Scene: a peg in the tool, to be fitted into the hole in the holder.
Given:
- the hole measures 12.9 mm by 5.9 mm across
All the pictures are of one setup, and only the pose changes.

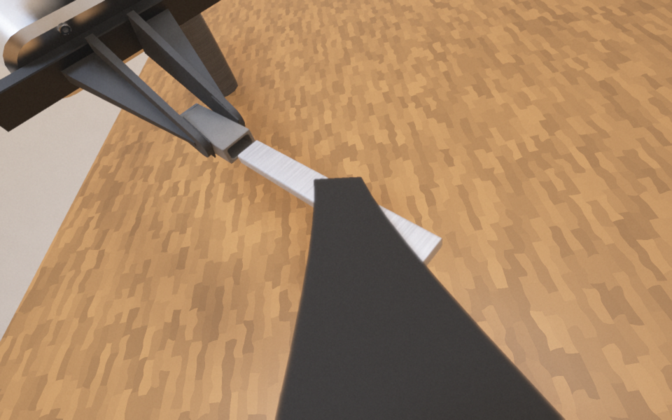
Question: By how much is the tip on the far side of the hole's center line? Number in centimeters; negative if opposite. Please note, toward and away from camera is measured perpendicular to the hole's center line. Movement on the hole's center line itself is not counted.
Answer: 0.01
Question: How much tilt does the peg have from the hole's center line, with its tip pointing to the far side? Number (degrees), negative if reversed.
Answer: 0
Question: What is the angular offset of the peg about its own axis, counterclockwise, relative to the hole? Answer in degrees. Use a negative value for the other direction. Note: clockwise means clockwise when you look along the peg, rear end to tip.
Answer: 0
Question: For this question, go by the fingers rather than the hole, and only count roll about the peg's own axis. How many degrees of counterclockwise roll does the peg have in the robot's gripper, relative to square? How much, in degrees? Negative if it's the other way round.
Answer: 20
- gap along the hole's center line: 0.73 cm

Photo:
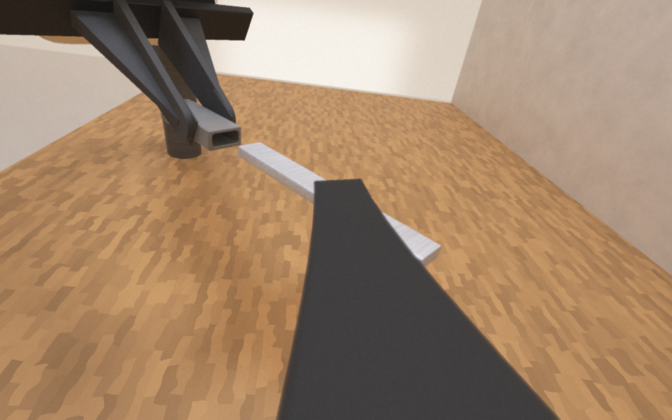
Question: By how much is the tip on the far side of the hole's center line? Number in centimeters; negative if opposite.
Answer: 0.73
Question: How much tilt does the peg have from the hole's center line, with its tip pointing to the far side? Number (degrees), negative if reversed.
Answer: -1
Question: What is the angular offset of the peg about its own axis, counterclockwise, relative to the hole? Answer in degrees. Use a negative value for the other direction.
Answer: -1
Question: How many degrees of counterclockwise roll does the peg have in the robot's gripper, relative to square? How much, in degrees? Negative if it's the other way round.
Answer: -10
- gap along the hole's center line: 0.87 cm

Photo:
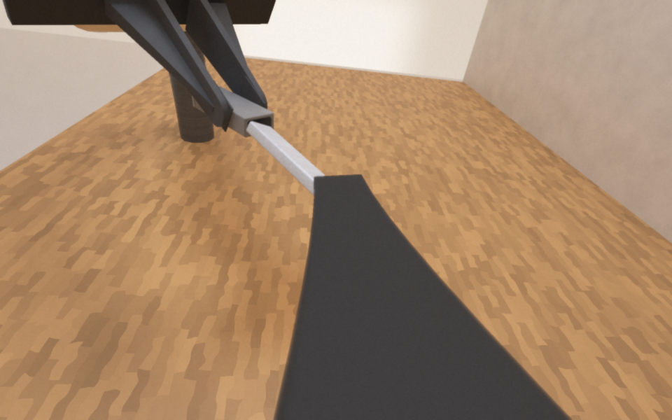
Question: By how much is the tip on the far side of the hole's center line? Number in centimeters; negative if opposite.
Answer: -0.26
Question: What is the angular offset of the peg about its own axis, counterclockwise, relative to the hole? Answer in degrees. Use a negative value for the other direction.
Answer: -24
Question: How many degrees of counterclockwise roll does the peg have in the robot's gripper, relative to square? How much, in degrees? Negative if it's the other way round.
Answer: -30
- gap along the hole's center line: 0.39 cm

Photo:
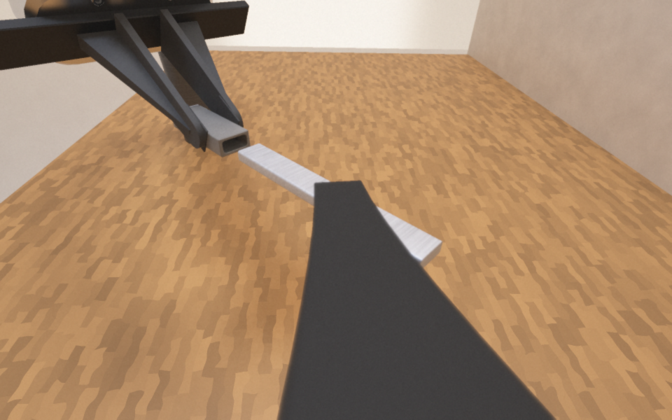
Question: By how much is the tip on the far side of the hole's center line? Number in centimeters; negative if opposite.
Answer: 0.00
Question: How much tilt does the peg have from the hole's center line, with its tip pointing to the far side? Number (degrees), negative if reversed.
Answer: 0
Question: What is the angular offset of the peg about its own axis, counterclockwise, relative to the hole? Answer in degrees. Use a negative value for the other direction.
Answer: 0
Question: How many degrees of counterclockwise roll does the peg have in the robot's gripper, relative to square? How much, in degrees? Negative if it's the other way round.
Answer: 0
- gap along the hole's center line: 1.18 cm
